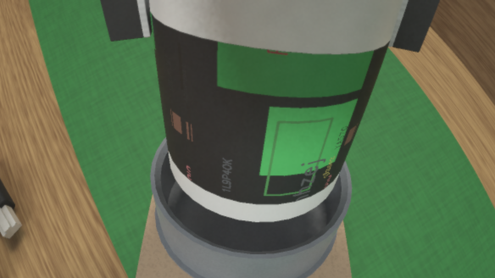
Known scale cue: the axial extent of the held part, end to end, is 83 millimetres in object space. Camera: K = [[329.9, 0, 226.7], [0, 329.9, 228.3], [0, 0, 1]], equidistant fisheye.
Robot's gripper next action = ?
It's lined up and straight, so push it straight in.
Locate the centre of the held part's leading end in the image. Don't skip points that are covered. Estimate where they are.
(254, 154)
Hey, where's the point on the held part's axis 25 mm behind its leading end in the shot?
(261, 97)
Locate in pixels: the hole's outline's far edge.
(260, 111)
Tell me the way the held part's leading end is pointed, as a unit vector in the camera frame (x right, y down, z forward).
[-0.03, 0.53, 0.85]
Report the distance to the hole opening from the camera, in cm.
12.4 cm
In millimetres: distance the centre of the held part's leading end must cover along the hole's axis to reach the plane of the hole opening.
6.4 mm
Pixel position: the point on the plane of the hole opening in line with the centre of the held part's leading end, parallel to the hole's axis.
(253, 166)
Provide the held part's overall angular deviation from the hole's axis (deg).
0.0
